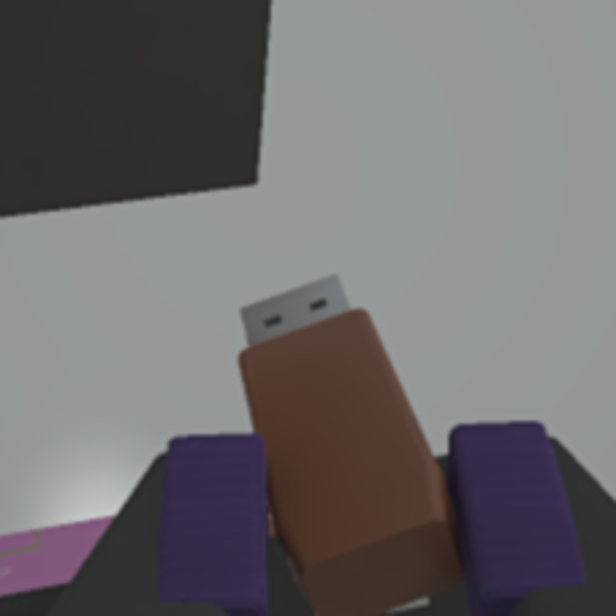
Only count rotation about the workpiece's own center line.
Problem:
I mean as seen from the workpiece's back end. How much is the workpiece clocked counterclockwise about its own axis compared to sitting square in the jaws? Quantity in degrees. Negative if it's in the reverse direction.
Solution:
+15
